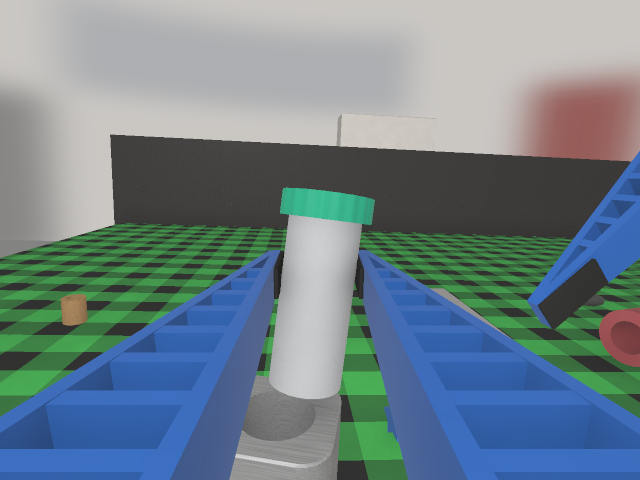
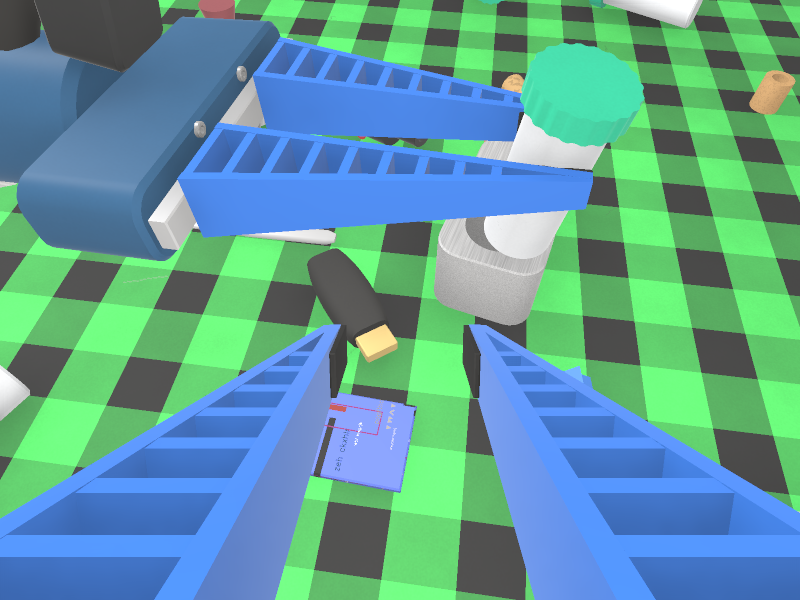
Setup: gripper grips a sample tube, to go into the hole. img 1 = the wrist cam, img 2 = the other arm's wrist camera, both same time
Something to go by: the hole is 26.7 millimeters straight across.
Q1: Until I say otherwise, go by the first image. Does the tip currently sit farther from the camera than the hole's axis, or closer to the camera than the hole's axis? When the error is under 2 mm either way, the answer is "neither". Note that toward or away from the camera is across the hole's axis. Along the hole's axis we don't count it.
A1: Farther

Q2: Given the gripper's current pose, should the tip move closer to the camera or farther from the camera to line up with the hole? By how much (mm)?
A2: 6 mm closer

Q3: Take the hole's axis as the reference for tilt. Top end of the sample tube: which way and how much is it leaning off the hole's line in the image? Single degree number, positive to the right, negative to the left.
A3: 5.1°

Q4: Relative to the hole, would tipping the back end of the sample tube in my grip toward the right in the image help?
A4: No

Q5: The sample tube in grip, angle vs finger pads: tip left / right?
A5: Left

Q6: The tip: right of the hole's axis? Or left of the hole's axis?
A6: Right

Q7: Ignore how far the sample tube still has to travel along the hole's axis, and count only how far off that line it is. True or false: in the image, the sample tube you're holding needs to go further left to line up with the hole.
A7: True

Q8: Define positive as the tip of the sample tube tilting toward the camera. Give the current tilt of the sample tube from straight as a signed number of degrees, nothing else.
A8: 6.5

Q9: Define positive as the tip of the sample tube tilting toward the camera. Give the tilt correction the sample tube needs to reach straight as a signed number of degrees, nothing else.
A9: -6.5
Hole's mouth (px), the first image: x=276, y=413
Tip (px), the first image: x=304, y=383
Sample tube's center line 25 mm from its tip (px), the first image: x=313, y=314
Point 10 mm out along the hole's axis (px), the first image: x=277, y=386
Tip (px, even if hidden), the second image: x=516, y=232
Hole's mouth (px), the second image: x=498, y=226
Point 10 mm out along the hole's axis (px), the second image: x=502, y=208
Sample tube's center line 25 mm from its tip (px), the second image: x=537, y=187
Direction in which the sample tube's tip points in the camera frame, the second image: [-0.11, 0.50, 0.86]
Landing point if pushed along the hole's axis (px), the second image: x=513, y=245
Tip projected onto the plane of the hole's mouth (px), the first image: x=303, y=402

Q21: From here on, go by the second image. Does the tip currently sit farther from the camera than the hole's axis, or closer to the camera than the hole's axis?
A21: Closer
